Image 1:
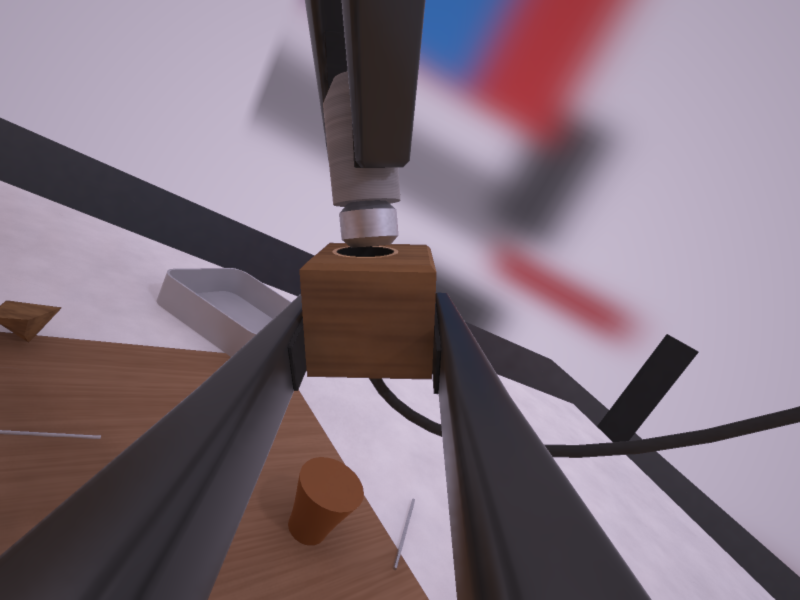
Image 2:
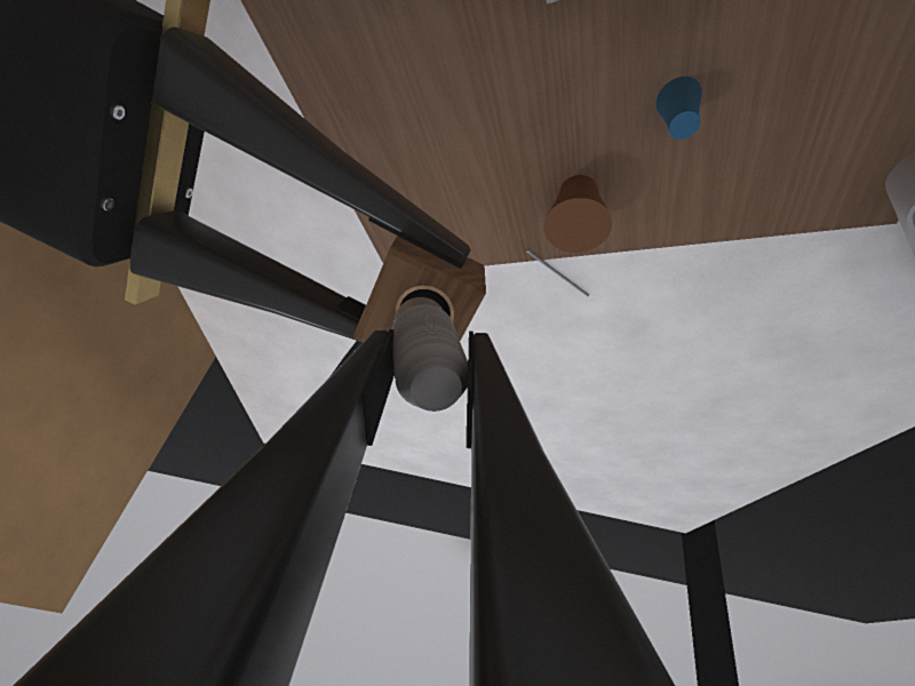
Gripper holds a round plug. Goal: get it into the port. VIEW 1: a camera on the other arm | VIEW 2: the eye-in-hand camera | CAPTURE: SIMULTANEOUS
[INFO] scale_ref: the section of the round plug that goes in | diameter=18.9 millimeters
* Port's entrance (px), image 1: (365, 251)
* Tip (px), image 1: (370, 246)
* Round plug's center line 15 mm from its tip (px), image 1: (366, 199)
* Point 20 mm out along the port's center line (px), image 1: (364, 189)
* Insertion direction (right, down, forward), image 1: [-0.02, 0.94, 0.33]
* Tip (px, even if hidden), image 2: (419, 318)
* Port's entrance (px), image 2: (424, 313)
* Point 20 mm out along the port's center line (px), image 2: (419, 336)
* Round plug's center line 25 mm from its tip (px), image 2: (426, 348)
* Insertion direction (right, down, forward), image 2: [0.02, -0.47, 0.88]
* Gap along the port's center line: 0.20 cm
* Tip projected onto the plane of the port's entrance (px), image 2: (419, 316)
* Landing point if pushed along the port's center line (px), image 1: (371, 252)
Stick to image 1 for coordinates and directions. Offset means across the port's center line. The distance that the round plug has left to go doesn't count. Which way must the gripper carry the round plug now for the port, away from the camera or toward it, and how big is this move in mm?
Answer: Away from the camera, 1.3 mm.
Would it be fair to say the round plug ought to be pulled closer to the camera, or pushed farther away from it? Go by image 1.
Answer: pushed
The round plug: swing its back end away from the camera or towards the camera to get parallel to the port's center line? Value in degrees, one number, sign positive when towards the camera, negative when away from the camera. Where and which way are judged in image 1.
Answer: 10
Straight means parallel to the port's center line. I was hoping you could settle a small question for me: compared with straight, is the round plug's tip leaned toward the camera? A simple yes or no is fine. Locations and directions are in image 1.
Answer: Yes
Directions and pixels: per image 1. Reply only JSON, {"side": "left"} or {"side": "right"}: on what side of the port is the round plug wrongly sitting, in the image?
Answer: {"side": "right"}
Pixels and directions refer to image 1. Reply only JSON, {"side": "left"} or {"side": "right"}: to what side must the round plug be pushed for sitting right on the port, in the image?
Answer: {"side": "left"}
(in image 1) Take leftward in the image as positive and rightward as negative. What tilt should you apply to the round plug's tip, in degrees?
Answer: 4°
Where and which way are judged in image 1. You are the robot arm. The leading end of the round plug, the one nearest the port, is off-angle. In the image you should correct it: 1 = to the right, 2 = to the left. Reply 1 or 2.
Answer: 2
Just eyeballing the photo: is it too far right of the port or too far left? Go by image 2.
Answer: It's too far left.
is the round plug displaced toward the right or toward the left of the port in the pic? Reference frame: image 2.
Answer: toward the left
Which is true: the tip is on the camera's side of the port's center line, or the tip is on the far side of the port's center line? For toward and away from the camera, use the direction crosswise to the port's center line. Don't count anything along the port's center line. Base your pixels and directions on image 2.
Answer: Far side
